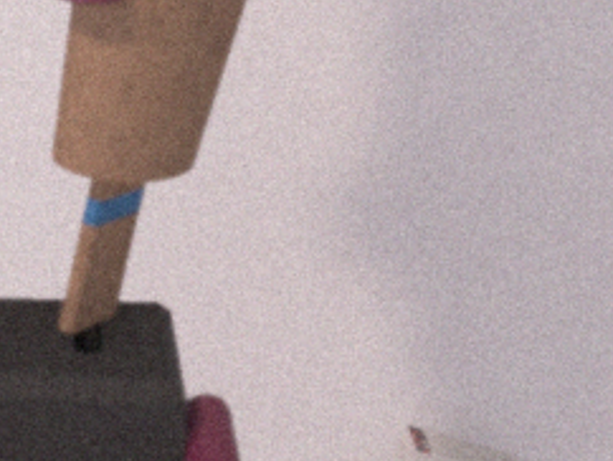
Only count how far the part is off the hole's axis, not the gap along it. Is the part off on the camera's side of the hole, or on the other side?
the other side
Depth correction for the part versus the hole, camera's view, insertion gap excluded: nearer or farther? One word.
nearer
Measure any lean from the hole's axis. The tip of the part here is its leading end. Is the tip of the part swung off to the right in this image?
No.
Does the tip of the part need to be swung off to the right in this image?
Yes.
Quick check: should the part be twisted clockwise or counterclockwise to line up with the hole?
counterclockwise
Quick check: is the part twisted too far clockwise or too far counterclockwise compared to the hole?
clockwise
